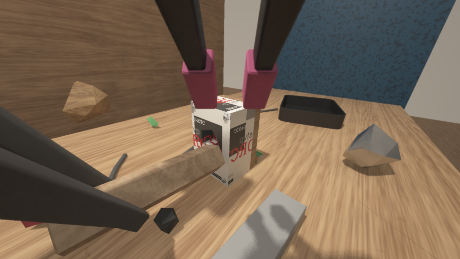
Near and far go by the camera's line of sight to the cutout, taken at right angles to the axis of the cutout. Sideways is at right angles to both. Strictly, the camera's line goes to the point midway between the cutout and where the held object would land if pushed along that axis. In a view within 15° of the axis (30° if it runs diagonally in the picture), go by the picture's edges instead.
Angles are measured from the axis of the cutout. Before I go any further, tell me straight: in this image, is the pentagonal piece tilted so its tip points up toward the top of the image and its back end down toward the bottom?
No

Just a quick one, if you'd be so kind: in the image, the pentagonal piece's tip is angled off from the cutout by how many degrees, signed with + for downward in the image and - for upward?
+3°

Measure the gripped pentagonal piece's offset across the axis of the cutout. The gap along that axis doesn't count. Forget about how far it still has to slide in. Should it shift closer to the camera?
No

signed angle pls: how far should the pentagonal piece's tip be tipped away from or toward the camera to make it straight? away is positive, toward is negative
-2°

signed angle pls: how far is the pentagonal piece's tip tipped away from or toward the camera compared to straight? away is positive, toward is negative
+2°

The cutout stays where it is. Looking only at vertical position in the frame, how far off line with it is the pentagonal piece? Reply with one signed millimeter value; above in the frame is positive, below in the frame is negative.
-16.2 mm
